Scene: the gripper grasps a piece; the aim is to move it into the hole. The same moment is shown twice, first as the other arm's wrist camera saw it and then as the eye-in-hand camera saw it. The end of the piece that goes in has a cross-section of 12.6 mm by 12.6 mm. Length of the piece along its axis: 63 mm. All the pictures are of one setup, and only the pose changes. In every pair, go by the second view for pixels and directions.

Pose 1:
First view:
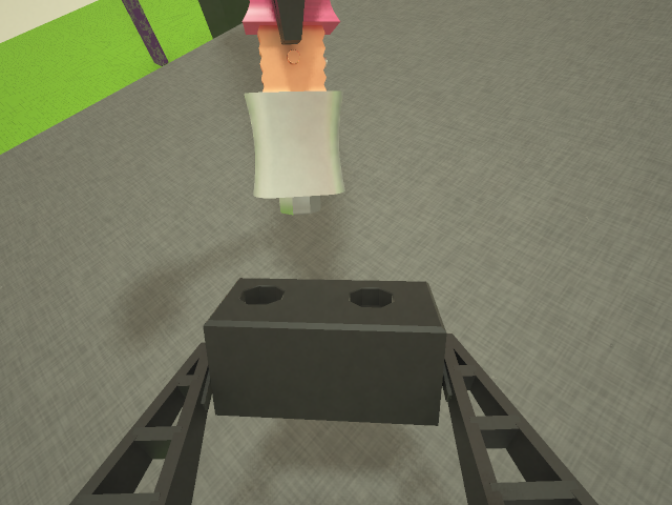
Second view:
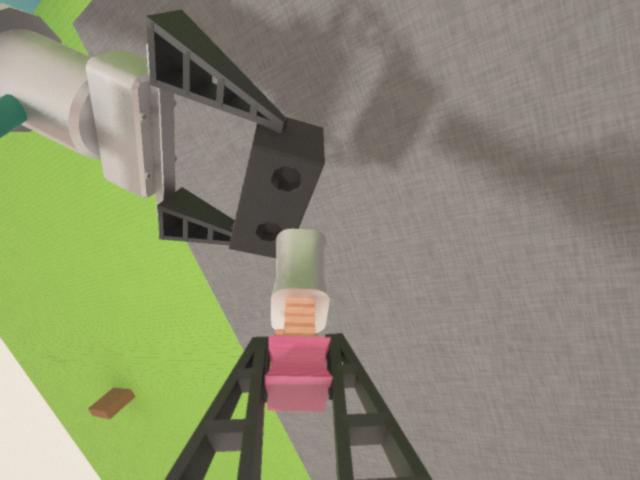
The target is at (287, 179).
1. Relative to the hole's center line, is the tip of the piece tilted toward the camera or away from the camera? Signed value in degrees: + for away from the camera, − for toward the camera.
1

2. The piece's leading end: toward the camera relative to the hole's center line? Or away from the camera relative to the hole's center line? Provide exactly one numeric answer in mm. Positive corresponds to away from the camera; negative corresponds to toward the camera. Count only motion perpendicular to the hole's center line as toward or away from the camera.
13.6

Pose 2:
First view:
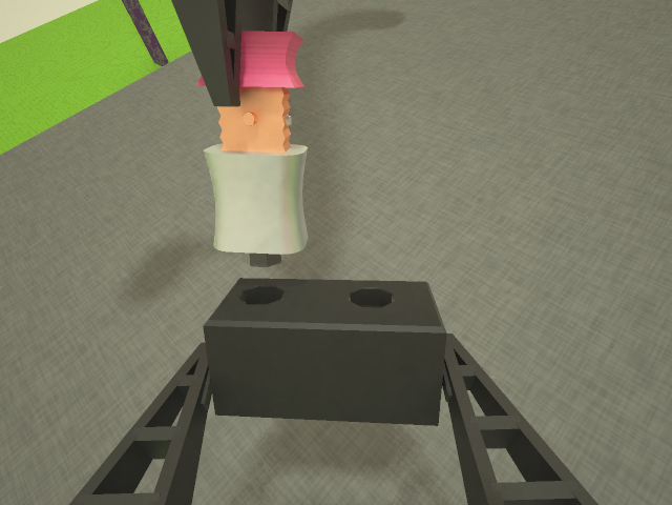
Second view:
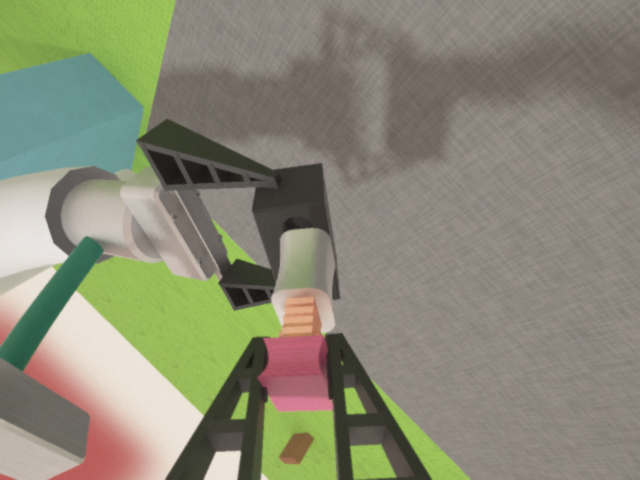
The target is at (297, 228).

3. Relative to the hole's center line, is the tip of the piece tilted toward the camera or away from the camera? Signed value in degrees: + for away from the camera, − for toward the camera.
-3

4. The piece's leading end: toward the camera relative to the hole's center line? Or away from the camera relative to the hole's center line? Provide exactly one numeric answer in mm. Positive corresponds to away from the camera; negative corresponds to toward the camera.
-1.0

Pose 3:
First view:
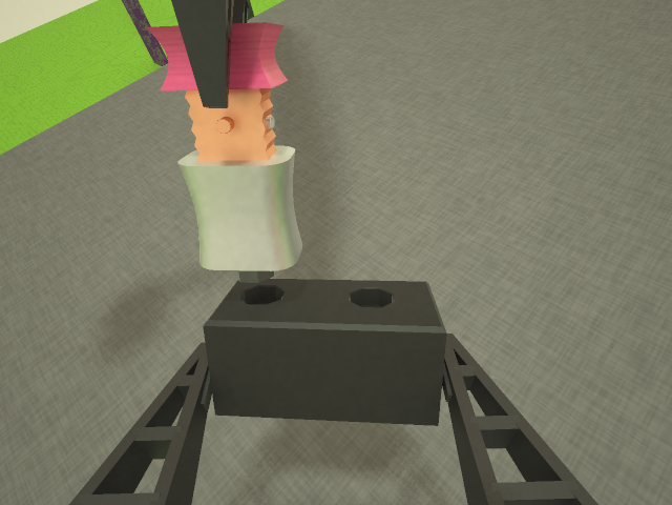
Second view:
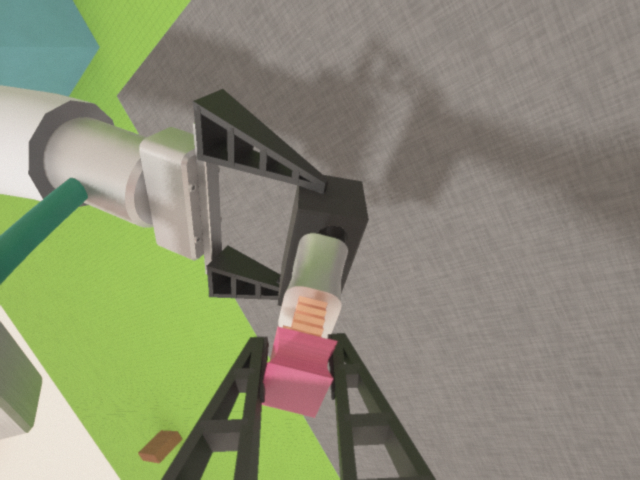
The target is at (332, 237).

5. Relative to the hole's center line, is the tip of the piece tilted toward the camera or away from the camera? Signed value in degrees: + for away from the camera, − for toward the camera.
2

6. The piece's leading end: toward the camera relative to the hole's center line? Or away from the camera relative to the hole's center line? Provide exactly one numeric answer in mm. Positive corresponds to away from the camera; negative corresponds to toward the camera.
-1.2

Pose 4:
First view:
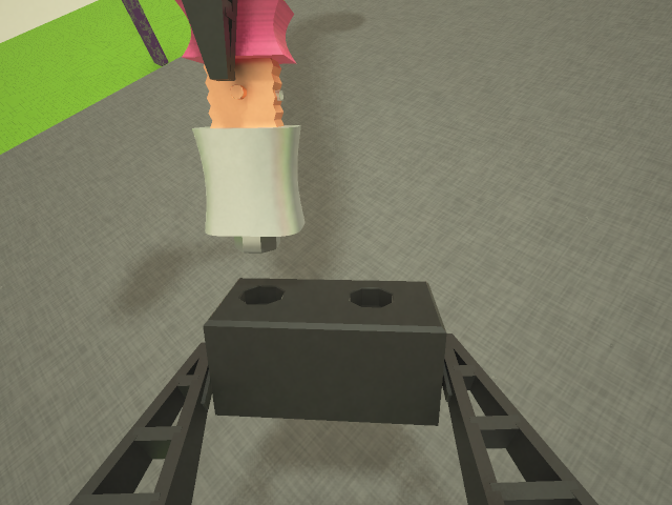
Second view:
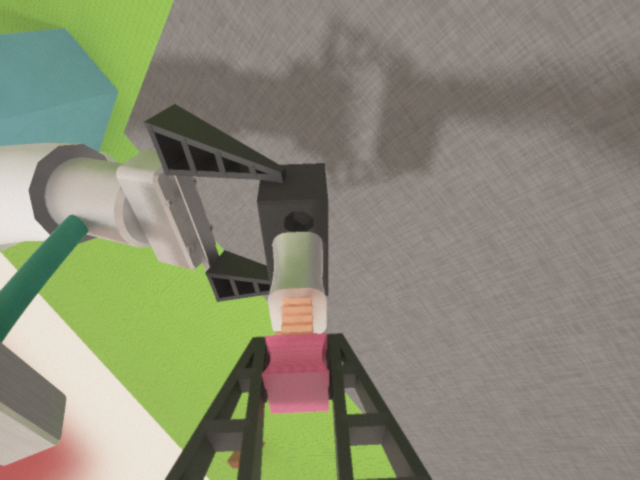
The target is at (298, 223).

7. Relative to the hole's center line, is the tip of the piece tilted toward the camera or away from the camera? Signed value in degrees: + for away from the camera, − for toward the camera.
0

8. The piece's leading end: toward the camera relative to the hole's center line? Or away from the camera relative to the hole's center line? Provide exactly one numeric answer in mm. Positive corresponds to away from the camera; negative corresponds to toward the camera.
0.0

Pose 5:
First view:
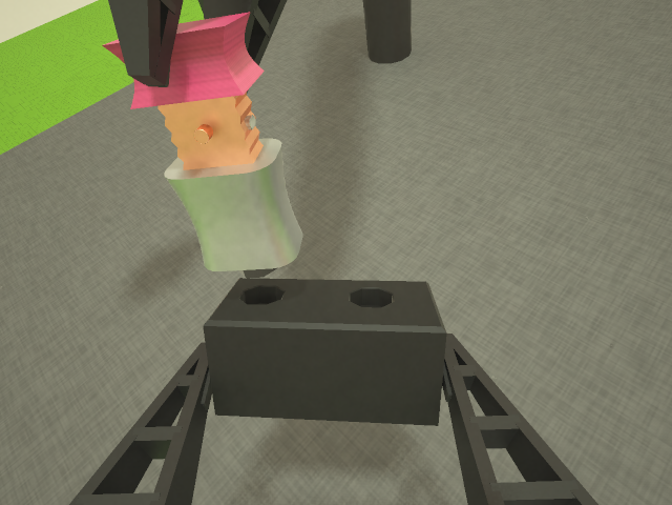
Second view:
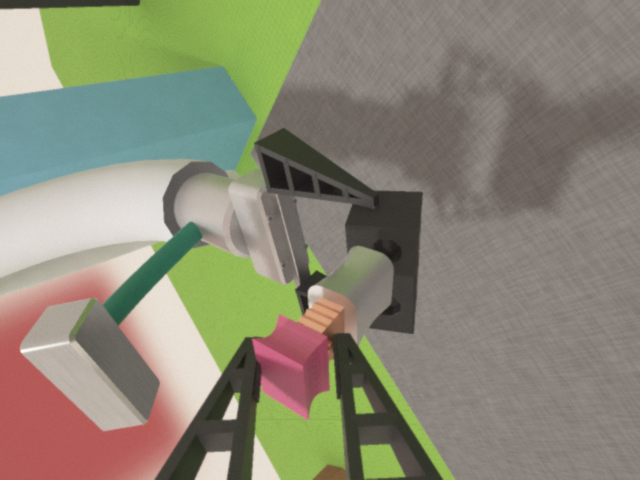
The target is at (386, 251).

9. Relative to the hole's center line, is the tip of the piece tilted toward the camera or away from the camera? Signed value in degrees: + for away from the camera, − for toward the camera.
3

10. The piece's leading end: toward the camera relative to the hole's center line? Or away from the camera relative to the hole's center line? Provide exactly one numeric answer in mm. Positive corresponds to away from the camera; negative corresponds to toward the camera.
1.2
